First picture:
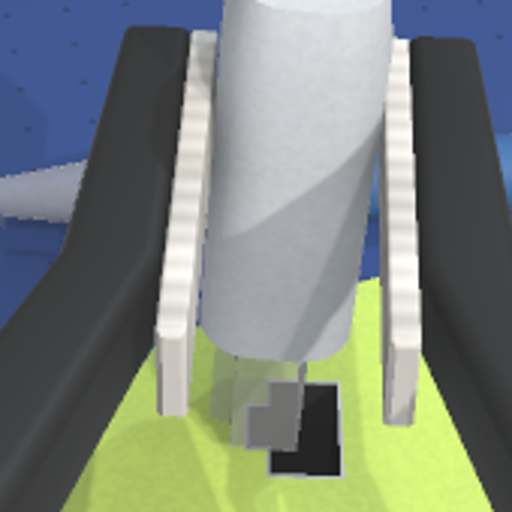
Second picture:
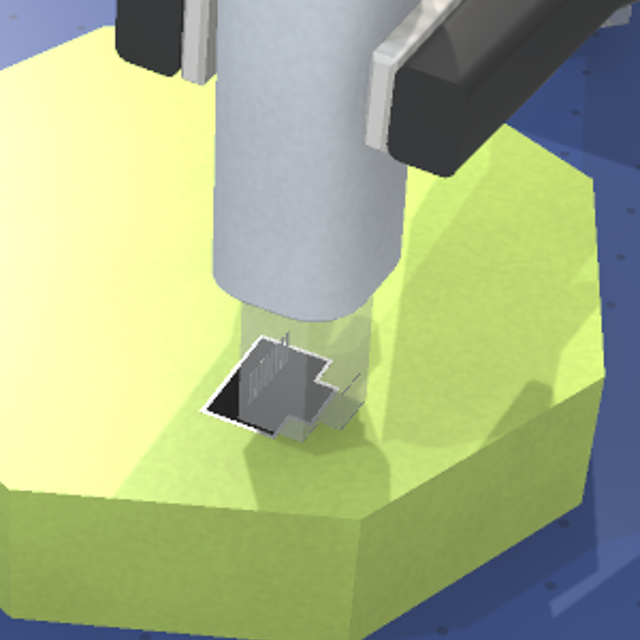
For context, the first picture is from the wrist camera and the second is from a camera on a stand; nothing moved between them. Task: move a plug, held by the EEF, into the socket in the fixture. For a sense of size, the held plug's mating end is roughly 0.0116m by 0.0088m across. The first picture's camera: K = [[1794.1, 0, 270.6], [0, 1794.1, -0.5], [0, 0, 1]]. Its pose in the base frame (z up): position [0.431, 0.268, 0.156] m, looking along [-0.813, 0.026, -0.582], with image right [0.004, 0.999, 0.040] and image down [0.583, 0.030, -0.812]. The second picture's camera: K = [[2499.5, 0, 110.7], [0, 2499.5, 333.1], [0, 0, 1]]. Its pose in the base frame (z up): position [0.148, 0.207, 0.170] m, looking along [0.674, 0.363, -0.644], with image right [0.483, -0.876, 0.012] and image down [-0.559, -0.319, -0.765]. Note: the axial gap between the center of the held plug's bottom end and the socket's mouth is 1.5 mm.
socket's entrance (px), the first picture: (304, 428)
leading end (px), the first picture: (264, 404)
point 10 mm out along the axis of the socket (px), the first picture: (309, 358)
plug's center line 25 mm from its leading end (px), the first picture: (284, 225)
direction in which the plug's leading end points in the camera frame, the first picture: [-0.08, 0.80, 0.60]
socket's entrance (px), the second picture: (267, 385)
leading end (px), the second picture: (300, 397)
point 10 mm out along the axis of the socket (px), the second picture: (273, 303)
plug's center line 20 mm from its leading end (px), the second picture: (308, 220)
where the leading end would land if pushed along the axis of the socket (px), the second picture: (299, 409)
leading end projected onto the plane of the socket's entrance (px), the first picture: (264, 415)

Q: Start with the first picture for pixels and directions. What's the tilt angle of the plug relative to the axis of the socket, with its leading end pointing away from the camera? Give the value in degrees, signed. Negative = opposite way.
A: 1

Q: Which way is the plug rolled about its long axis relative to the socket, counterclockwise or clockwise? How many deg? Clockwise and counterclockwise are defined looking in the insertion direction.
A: 2 deg clockwise

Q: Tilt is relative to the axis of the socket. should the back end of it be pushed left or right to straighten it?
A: left

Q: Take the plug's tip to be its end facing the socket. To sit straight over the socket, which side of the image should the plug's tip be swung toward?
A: Right

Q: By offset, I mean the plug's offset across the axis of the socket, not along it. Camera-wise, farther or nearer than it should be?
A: Farther

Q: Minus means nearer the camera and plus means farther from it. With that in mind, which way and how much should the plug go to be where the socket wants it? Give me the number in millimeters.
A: -1.3 mm

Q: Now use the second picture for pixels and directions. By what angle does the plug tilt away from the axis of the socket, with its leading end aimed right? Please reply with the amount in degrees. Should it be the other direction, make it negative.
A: 1

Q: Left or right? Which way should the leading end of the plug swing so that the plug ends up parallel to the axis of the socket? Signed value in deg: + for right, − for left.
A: -1
